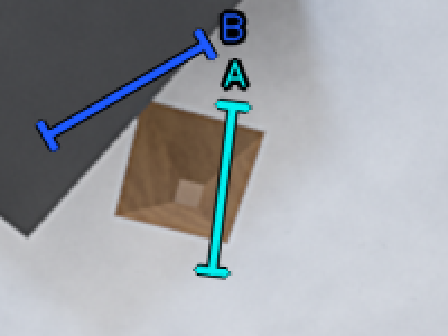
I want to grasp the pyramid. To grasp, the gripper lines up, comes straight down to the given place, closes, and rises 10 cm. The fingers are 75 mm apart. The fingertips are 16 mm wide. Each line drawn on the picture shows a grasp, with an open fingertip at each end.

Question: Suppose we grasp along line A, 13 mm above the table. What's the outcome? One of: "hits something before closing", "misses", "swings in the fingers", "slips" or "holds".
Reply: slips
